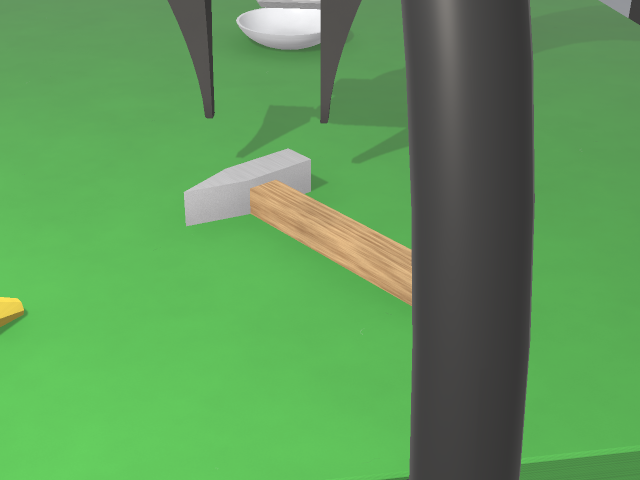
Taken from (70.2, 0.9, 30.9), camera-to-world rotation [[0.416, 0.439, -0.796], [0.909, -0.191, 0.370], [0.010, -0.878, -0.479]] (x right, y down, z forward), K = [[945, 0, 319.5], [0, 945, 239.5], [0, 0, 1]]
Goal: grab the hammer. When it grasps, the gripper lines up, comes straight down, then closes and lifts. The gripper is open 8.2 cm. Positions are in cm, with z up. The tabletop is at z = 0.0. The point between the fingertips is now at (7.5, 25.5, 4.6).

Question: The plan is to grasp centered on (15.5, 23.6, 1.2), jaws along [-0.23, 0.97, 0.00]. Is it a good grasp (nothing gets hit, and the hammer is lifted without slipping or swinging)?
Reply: Yes
